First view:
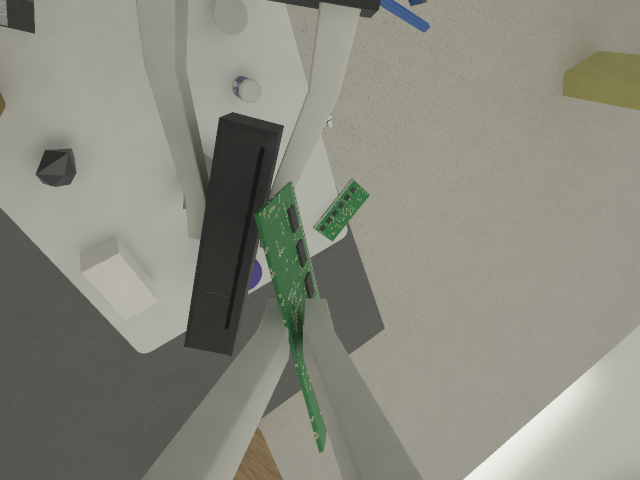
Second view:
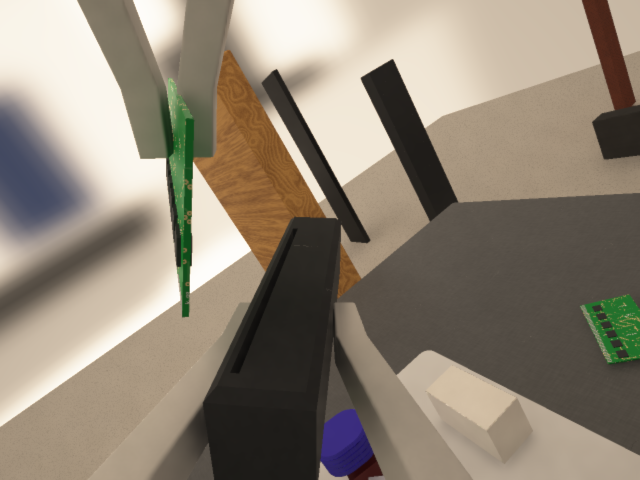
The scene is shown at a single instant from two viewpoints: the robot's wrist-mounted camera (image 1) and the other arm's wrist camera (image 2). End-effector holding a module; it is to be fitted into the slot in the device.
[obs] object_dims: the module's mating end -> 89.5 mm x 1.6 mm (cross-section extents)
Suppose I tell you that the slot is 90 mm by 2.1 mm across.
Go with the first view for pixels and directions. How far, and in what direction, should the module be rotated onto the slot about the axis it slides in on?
27 degrees clockwise

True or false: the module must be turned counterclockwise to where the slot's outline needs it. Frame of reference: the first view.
False

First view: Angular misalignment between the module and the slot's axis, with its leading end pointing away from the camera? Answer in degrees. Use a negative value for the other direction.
0

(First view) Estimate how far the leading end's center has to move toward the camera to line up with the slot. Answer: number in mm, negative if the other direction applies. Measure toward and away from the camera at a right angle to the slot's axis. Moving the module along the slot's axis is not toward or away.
+5

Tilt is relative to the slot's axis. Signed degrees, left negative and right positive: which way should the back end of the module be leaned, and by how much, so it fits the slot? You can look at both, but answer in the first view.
+9°

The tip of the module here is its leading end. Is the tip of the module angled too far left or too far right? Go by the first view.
Too far right

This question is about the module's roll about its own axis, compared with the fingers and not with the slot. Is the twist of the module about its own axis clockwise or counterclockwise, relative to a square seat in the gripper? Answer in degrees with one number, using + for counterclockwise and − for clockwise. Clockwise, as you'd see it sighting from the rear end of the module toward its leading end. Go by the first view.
+12
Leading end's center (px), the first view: (314,282)
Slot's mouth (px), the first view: (242,246)
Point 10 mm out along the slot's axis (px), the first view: (238,256)
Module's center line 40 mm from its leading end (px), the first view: (296,334)
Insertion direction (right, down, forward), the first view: [-0.01, -0.38, 0.92]
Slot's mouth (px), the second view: (274,277)
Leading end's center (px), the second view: (175,238)
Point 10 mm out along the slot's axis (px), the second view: (273,250)
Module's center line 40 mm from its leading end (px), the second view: (176,115)
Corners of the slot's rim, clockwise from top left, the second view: (292,229), (297,230), (241,368), (232,367)
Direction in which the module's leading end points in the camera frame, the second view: [-0.16, 0.90, 0.40]
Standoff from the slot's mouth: 11 mm
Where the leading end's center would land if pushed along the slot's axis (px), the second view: (180,267)
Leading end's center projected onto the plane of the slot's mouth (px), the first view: (314,271)

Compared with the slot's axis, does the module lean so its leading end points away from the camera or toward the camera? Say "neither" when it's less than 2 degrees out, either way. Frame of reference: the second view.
Away

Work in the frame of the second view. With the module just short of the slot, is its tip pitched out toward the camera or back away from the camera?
Back away from the camera
